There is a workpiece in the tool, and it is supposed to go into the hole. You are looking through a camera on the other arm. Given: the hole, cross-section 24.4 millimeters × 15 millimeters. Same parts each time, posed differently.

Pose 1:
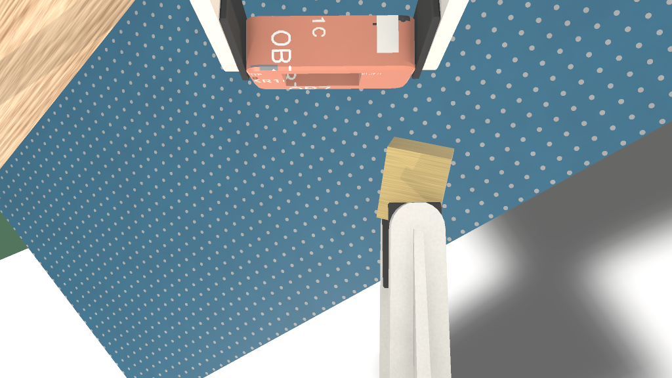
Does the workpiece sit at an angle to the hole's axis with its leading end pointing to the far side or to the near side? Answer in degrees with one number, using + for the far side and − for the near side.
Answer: -27

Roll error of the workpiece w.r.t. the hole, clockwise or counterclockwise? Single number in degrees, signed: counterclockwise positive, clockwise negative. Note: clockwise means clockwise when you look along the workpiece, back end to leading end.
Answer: +18
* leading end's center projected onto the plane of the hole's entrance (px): (420, 81)

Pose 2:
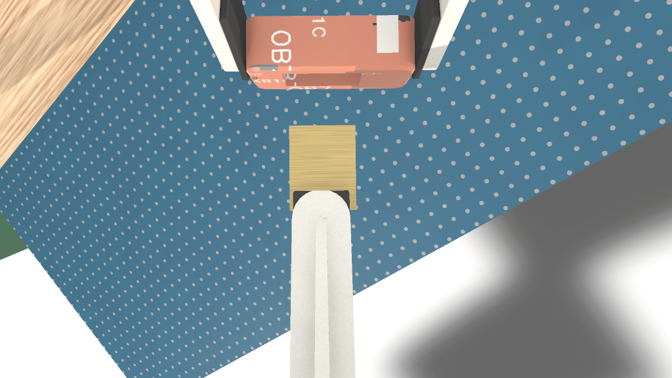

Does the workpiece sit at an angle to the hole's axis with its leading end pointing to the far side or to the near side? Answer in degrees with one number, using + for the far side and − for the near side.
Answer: 0

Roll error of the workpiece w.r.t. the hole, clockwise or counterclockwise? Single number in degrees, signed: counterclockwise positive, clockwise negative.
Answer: 0
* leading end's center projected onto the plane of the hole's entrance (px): (322, 80)

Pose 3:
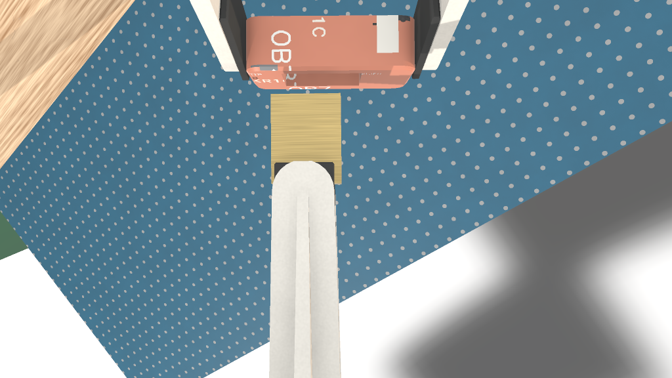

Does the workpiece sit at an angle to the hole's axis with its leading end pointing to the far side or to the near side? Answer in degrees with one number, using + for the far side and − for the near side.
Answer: 0

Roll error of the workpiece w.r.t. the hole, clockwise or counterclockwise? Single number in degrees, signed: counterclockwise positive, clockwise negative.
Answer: +1
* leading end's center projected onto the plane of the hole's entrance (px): (306, 73)

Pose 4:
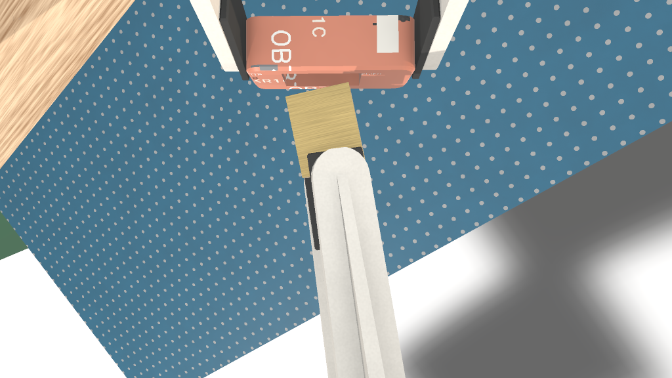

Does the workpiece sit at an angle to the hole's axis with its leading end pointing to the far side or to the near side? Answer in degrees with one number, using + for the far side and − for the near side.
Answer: -1

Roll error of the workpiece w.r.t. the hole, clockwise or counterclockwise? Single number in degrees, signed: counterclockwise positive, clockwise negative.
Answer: +6
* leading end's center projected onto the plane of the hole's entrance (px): (318, 81)

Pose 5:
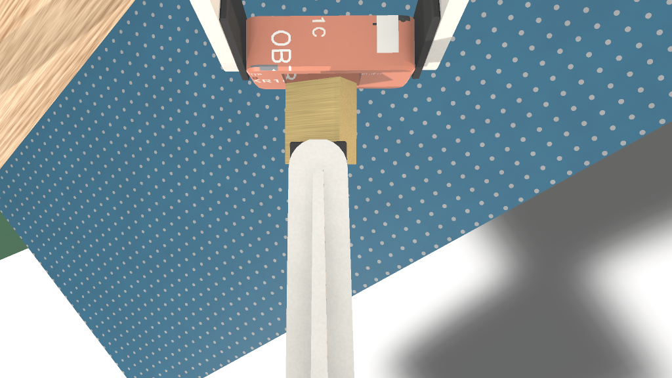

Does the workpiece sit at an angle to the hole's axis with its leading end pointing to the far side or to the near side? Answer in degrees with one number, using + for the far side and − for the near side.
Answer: -3

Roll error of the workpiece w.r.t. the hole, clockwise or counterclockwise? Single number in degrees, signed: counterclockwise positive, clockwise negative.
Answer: +31
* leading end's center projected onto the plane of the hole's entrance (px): (320, 80)

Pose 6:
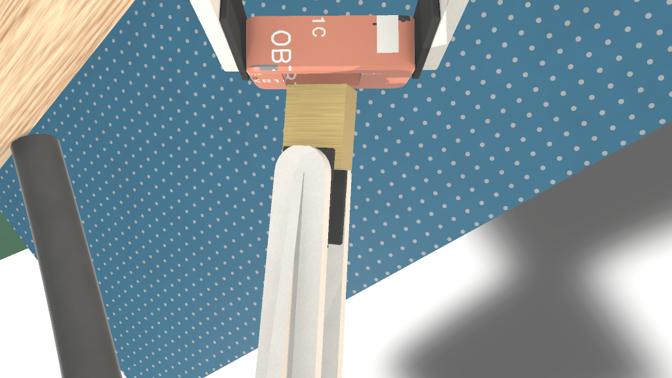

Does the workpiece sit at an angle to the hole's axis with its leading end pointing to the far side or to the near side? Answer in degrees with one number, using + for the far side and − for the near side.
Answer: -1

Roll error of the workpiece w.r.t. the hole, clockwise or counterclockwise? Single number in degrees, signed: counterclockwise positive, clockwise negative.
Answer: +21
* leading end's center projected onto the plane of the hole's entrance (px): (322, 82)

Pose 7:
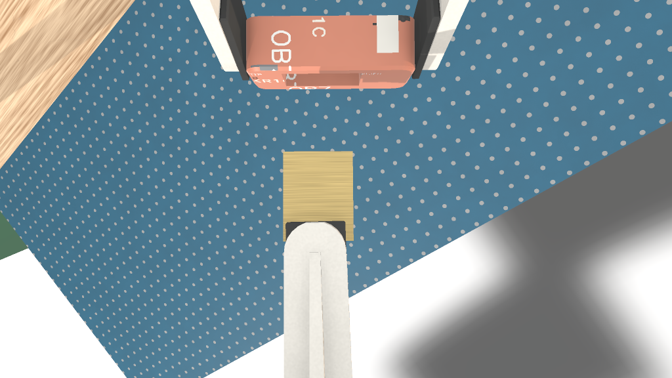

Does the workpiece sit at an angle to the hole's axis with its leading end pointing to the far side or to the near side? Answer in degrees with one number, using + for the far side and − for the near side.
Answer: +2

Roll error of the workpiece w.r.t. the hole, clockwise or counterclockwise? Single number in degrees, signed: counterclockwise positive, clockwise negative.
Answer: -1
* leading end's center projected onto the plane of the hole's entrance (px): (317, 74)

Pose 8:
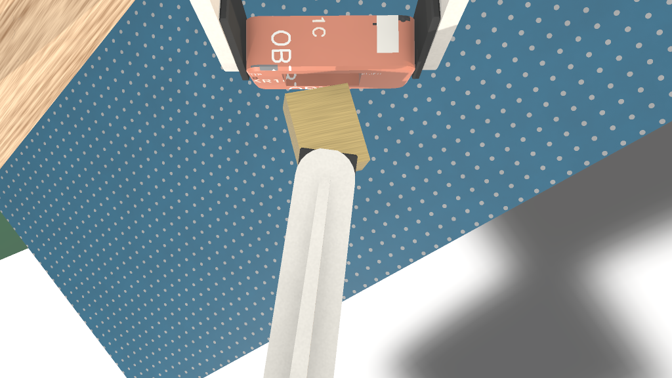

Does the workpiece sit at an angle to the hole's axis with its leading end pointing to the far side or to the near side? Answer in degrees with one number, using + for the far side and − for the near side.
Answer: +11

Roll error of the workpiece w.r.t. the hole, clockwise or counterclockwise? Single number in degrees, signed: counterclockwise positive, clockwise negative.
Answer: -11
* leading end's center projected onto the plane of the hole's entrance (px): (314, 81)
